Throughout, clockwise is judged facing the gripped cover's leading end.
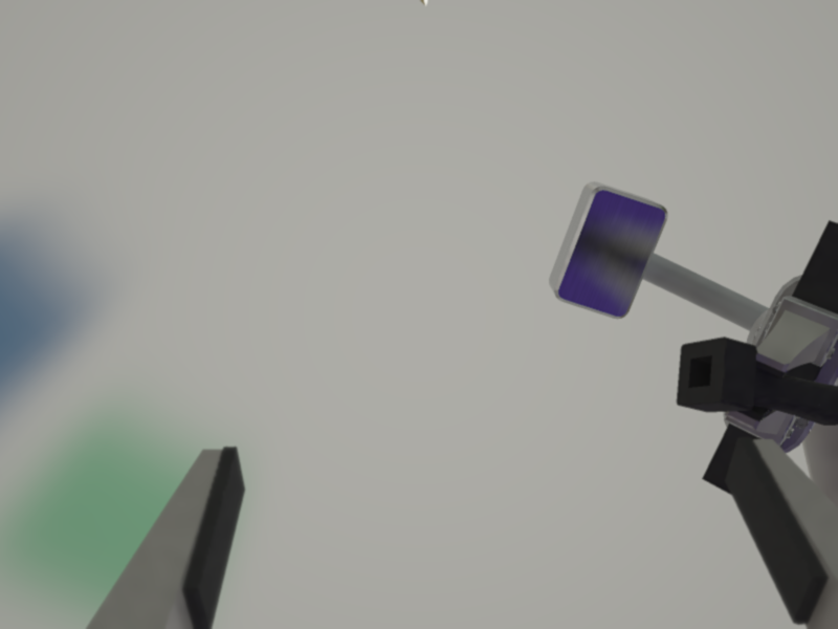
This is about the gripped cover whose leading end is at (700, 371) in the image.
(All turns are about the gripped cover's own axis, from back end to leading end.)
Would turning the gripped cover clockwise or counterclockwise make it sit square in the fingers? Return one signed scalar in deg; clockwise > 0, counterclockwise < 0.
30.0
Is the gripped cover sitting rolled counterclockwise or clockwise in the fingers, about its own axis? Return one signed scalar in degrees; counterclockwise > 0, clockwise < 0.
30.0
